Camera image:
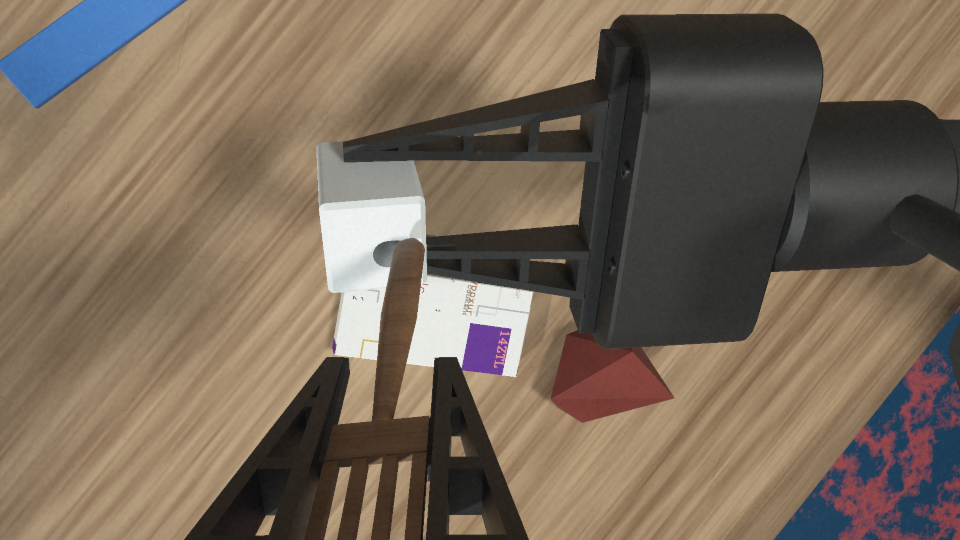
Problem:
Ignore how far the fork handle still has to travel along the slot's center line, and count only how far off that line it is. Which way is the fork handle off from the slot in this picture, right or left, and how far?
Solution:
Right, 5 mm
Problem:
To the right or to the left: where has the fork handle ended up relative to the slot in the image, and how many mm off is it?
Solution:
To the right, 5 mm
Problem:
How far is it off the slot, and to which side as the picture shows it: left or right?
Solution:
5 mm to the right
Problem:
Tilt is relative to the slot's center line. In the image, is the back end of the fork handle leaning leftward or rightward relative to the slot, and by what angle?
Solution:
Leftward, 9°
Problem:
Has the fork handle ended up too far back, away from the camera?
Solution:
No
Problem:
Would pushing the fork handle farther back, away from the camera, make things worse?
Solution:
No
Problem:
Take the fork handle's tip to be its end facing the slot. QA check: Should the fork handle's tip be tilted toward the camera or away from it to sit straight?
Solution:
The tip should be tilted 9° toward the camera.
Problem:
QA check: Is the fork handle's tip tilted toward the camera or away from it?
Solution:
The tip is tilted 9° away from the camera.
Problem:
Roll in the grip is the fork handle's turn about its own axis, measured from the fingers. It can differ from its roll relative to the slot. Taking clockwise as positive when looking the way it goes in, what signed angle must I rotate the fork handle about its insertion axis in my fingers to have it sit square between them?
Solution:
7°
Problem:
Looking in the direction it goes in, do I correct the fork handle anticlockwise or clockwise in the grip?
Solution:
clockwise
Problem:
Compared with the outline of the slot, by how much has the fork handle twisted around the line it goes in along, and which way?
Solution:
Anticlockwise, 6°.
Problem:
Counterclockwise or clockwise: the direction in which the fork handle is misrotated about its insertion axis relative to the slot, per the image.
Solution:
counterclockwise
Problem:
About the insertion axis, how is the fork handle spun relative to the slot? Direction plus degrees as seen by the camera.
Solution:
CCW 6°
